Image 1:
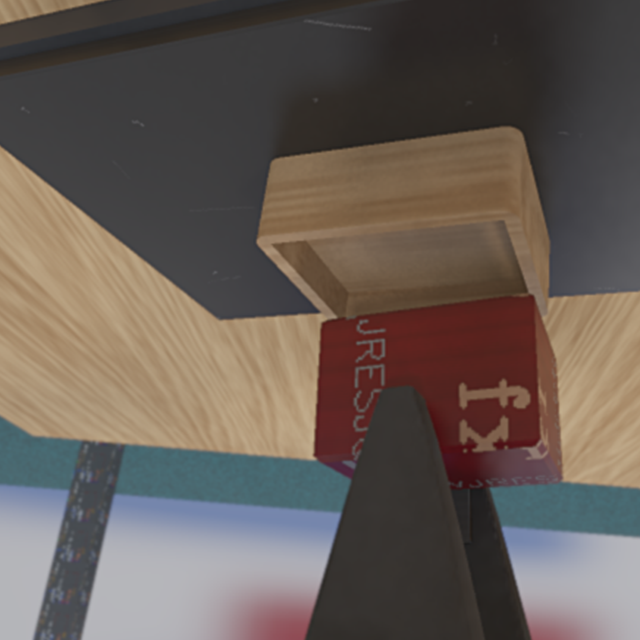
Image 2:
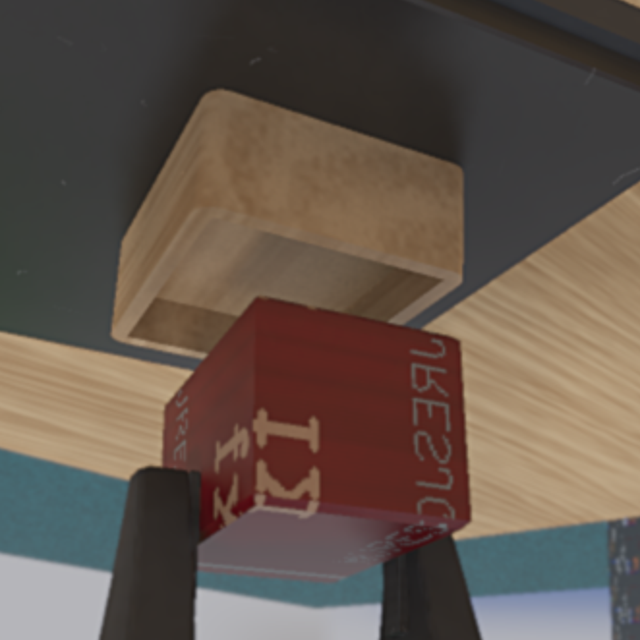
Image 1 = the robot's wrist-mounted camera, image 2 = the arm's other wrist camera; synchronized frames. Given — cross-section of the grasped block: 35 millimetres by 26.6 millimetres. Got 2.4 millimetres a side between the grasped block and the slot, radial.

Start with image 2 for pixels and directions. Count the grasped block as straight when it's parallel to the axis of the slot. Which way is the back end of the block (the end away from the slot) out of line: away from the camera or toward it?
Toward it

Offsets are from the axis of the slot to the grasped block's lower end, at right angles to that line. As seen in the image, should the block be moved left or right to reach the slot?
Left

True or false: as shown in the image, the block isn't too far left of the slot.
True

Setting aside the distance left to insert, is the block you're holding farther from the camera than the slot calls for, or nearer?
Nearer

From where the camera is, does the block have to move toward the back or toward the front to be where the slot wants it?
back

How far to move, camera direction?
5.2 mm away from the camera.

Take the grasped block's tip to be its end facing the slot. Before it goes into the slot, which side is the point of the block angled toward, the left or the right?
It's angled toward the left.

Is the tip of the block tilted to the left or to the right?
The tip is tilted to the left.
